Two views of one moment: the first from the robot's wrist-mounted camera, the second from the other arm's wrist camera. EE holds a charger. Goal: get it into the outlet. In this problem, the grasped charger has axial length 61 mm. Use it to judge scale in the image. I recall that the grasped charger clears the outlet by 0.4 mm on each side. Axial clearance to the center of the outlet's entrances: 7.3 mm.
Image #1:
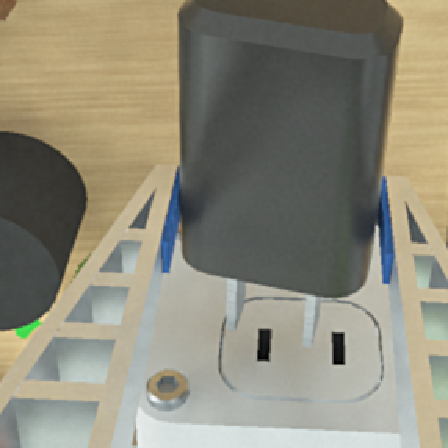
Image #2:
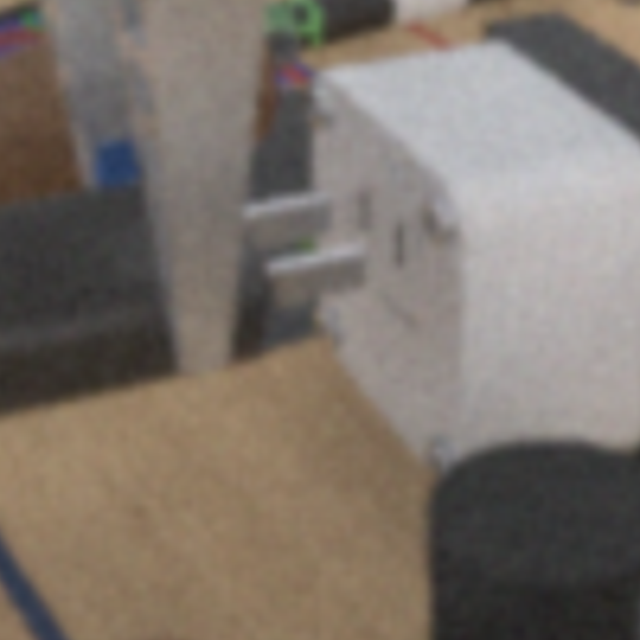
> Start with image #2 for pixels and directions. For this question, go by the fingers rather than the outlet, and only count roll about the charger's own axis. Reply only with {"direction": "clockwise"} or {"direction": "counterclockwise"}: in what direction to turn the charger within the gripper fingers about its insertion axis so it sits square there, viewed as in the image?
{"direction": "counterclockwise"}
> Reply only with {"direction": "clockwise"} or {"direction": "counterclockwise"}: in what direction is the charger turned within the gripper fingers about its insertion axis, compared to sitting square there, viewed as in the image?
{"direction": "clockwise"}
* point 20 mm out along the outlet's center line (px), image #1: (308, 260)
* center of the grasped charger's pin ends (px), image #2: (347, 239)
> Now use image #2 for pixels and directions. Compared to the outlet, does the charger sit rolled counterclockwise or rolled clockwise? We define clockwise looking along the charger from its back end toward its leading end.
clockwise
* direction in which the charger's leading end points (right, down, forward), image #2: [0.90, -0.21, 0.39]
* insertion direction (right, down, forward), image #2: [0.89, -0.21, 0.40]
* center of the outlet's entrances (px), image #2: (382, 228)
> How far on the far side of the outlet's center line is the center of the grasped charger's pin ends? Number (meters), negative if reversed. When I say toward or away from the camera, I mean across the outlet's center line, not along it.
-0.0055
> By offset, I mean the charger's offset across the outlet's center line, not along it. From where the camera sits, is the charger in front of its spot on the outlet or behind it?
in front
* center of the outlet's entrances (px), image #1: (301, 346)
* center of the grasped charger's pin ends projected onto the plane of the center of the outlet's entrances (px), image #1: (271, 355)
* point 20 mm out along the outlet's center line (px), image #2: (247, 257)
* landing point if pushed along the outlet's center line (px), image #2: (396, 229)
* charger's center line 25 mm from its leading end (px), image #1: (279, 210)
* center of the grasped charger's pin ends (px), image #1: (272, 325)
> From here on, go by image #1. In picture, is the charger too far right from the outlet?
No
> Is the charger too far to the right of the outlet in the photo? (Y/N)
N
